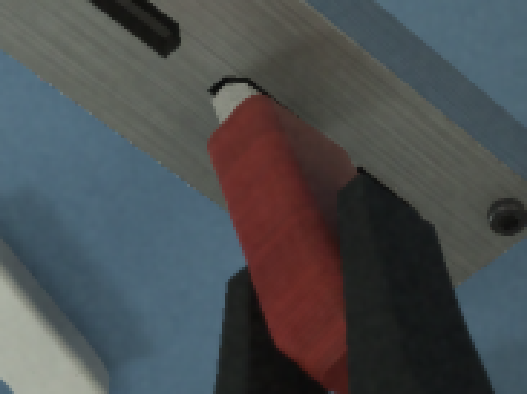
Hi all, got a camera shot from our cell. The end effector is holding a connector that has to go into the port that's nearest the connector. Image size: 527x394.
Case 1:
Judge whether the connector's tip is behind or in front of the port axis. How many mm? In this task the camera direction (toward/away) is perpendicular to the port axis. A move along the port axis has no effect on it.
0.2 mm in front

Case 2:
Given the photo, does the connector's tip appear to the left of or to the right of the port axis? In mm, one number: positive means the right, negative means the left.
0.0

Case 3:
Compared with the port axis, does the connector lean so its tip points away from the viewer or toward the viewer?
Away

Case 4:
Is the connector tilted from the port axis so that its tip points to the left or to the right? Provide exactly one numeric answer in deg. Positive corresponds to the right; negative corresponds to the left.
-12.2

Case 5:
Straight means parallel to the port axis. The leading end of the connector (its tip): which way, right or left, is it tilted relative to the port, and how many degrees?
Left, 12.2°

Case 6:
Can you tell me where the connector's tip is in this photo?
(261, 113)

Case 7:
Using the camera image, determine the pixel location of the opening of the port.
(261, 110)

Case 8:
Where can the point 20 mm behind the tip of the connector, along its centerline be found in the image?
(300, 201)

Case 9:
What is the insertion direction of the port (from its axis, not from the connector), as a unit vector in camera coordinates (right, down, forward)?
[0.00, -0.47, 0.88]

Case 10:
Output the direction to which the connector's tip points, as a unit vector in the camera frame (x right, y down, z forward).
[-0.21, -0.35, 0.91]

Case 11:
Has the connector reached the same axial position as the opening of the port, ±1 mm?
Yes

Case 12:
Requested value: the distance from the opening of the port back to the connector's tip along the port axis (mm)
1.0

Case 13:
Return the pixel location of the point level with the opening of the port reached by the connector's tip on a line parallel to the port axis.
(261, 108)

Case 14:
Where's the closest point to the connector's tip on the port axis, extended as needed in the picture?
(261, 114)
